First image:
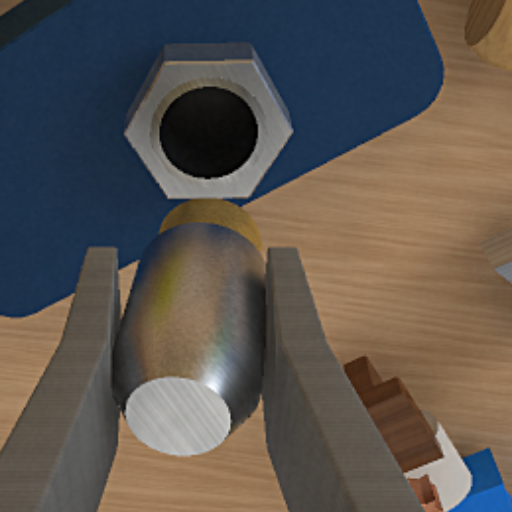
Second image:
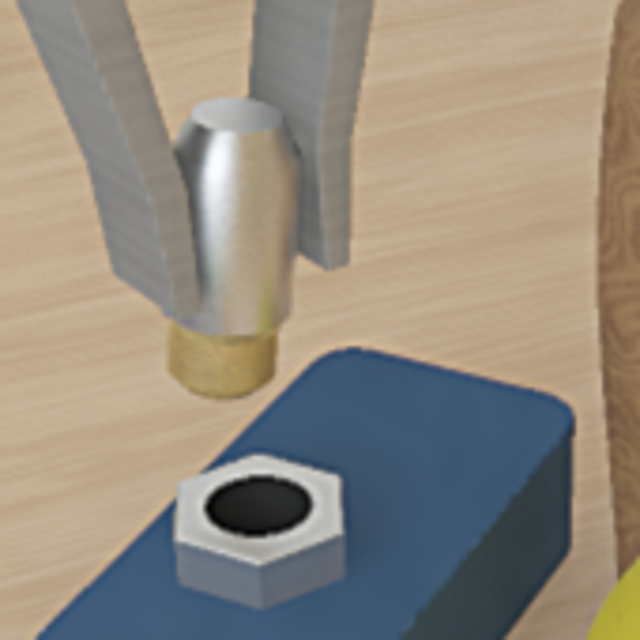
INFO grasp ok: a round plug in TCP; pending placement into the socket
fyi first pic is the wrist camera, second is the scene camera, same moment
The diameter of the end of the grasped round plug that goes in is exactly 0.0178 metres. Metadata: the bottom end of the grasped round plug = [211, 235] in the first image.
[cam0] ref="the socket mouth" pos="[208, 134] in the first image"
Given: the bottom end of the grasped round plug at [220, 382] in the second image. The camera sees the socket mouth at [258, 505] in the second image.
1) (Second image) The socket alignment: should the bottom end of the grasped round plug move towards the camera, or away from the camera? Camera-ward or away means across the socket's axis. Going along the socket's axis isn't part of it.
towards
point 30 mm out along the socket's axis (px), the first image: [213, 216]
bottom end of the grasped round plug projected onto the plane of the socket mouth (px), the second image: [226, 475]
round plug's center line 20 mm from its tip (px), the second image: [227, 270]

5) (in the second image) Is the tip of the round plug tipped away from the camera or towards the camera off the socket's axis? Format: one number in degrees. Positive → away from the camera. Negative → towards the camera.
-3
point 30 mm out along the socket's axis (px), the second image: [250, 347]
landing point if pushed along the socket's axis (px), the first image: [208, 186]

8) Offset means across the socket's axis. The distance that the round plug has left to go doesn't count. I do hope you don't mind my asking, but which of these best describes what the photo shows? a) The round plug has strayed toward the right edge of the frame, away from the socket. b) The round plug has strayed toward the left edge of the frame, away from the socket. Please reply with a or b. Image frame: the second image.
b

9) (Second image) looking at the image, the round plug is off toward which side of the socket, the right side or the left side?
the left side
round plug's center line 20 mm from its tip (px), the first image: [198, 302]
